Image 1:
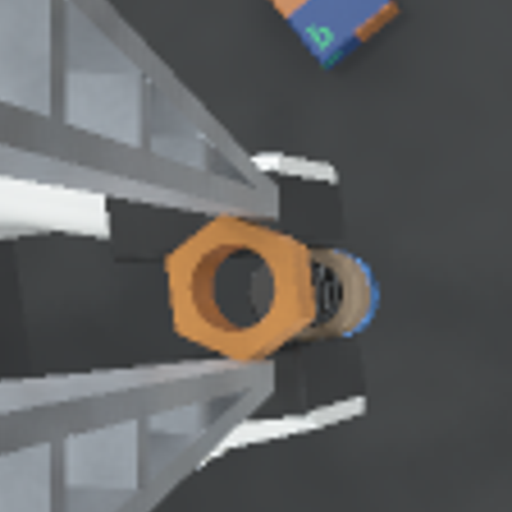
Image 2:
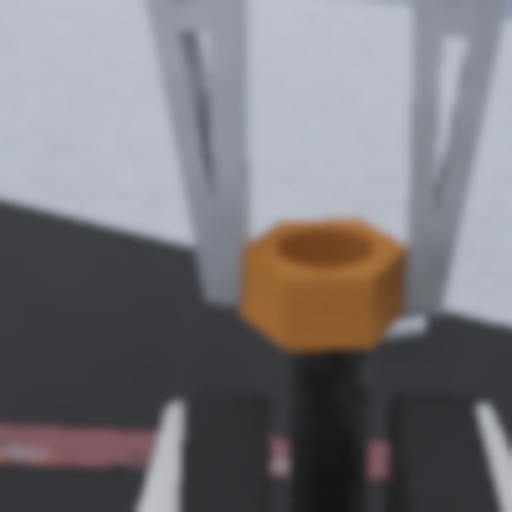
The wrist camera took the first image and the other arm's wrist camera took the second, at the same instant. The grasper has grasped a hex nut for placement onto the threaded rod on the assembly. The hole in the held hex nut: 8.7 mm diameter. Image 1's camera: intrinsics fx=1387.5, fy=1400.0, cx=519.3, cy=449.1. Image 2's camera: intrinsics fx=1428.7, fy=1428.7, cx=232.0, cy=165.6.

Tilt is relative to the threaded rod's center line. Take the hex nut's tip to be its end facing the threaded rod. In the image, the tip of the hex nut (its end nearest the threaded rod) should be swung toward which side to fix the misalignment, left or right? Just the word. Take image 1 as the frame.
left
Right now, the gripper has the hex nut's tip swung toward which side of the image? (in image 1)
Right
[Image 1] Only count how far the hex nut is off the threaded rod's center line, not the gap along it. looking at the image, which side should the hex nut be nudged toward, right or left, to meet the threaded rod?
right
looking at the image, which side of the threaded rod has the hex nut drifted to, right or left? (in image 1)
left
